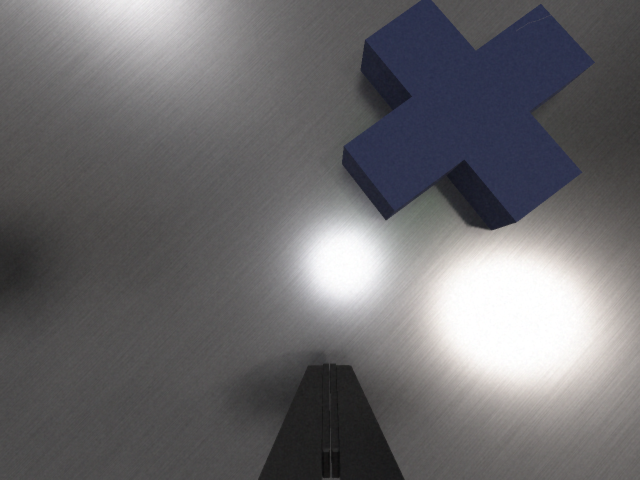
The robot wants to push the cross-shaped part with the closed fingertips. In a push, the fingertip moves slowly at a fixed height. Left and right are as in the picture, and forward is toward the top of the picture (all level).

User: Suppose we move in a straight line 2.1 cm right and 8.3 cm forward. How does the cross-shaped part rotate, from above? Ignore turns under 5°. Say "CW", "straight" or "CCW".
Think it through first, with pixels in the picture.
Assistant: The push goes from (329, 374) to (394, 106).
In the picture, it goes mostly up.
The center of mass is at (460, 116). Projected to the push's height, it's at (464, 111).
The push's line passes left of the center of mass.
Pushing up, left of the center of mass, turns it clockwise.
Answer: CW

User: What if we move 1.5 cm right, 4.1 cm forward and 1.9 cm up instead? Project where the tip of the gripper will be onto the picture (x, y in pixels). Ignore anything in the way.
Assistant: (389, 224)

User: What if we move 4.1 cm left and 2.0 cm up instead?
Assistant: (161, 394)

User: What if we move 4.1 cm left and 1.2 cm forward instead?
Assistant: (193, 333)

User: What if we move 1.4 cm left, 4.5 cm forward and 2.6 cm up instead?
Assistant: (269, 204)

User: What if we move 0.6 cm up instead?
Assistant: (329, 379)
